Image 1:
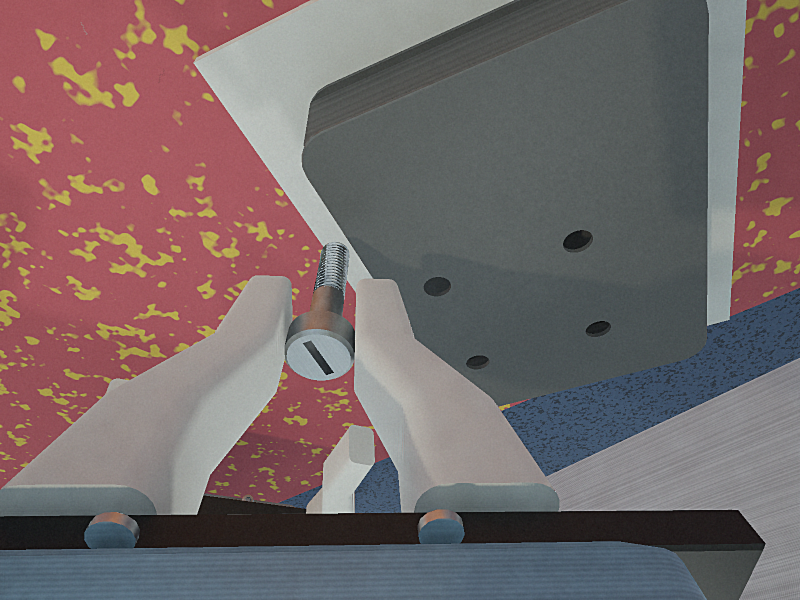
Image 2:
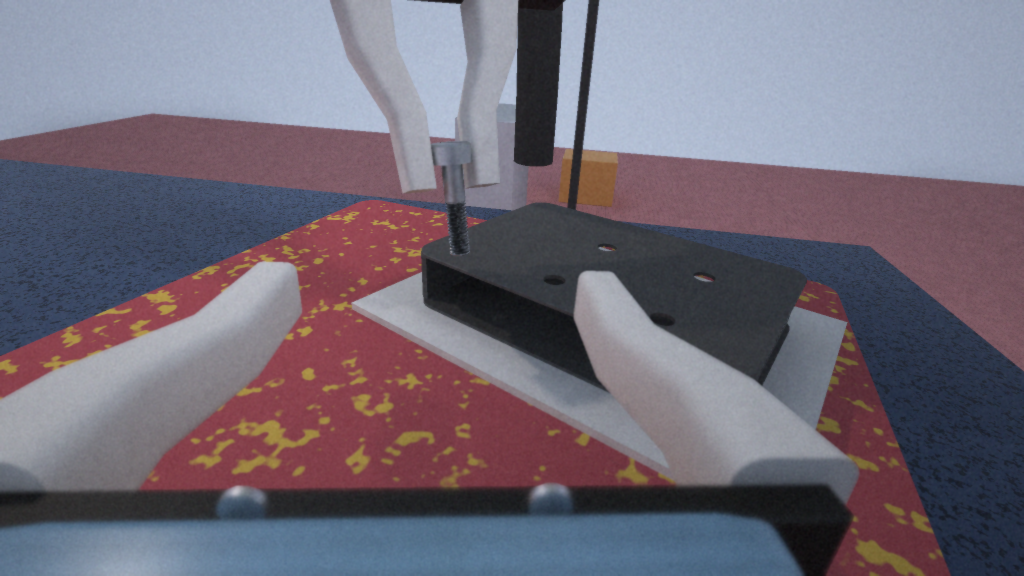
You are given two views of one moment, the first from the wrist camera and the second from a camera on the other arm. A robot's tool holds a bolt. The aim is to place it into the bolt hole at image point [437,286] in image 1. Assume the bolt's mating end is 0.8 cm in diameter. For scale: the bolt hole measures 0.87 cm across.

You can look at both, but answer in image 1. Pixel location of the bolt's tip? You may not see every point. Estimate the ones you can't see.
(335, 253)
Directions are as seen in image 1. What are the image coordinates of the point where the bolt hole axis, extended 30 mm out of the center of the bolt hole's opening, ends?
(446, 363)
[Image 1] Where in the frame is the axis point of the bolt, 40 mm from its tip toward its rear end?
(319, 354)
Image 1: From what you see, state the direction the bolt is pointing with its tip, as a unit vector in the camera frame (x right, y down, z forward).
[-0.01, -0.61, 0.79]
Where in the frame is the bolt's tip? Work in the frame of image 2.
(460, 253)
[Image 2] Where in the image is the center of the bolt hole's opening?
(554, 279)
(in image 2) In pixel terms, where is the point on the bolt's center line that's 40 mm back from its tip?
(449, 146)
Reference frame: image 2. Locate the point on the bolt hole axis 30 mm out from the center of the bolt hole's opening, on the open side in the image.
(561, 205)
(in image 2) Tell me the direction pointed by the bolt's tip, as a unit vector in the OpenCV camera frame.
[0.06, 0.93, 0.36]
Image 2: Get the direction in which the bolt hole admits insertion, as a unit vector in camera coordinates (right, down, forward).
[-0.05, 0.88, 0.46]
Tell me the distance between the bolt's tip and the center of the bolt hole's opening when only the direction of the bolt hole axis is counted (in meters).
0.008 m
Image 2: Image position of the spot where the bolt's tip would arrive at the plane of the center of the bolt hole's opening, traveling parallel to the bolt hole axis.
(460, 271)
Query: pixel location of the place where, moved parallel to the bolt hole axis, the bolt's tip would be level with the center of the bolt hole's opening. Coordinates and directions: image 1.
(336, 235)
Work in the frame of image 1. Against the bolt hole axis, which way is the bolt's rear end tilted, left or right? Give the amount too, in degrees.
left, 2°
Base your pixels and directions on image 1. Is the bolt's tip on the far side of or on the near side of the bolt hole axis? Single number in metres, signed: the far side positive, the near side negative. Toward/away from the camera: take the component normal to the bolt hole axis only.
-0.023
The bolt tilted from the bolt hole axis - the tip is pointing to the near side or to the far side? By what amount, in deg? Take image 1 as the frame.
far side, 9°
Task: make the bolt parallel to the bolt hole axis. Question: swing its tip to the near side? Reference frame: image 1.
yes
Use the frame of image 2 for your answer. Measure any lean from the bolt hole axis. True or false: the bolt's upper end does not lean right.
true
